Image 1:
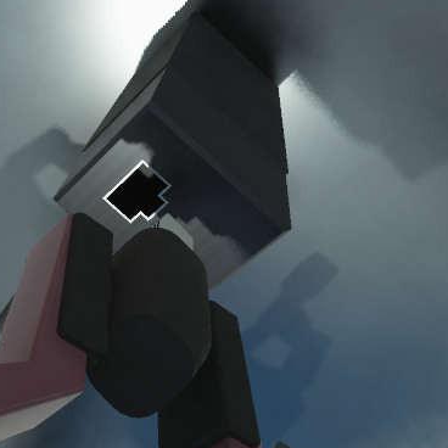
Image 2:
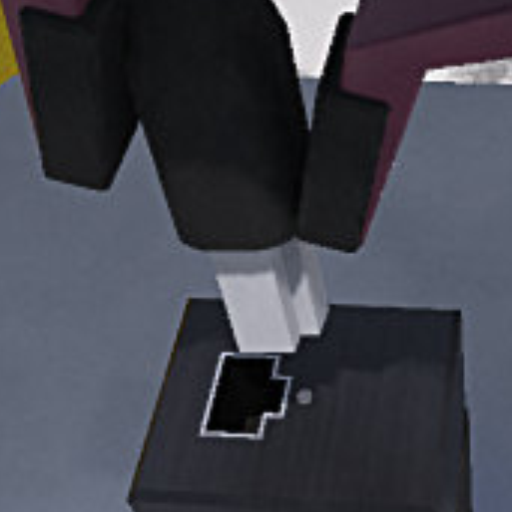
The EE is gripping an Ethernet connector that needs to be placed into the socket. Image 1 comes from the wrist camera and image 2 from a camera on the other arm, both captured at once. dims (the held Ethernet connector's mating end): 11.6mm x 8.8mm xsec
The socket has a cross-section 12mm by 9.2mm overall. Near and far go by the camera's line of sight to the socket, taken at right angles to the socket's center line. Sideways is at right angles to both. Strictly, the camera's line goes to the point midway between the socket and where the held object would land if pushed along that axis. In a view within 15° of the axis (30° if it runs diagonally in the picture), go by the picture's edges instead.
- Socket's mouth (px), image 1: (136, 192)
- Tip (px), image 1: (158, 245)
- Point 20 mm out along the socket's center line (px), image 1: (114, 247)
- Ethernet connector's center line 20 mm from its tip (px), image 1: (150, 292)
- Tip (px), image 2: (280, 323)
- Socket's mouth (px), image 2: (240, 394)
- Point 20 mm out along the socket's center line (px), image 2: (204, 294)
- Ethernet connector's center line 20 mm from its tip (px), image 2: (241, 173)
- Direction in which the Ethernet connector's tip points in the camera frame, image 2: [0.10, 0.76, 0.65]
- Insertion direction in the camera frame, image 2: [0.03, 0.57, 0.82]
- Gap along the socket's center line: 13.0 mm
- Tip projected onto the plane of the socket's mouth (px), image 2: (298, 385)
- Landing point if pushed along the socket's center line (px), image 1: (168, 209)
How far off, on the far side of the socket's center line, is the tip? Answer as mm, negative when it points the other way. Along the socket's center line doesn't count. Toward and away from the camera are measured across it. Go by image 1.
1.5
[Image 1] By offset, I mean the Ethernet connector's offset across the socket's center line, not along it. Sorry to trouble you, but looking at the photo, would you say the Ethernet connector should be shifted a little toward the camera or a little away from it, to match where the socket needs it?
toward
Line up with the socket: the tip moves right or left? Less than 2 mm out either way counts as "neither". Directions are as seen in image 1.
Left
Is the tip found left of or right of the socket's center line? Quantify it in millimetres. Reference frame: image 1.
7.4 mm right
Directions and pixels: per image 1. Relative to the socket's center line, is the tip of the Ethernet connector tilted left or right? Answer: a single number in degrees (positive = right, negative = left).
-2
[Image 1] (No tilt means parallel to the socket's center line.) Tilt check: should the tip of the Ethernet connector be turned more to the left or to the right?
right
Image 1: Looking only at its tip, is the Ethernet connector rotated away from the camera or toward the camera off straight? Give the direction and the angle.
Away from the camera, 15°
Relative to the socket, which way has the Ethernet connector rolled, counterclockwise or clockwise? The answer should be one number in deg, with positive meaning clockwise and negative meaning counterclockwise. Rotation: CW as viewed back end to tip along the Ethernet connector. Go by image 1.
2
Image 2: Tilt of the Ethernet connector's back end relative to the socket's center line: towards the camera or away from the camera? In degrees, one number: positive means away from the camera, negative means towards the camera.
15
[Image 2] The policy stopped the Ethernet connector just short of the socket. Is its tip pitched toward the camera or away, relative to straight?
Its tip is pitched toward the camera.
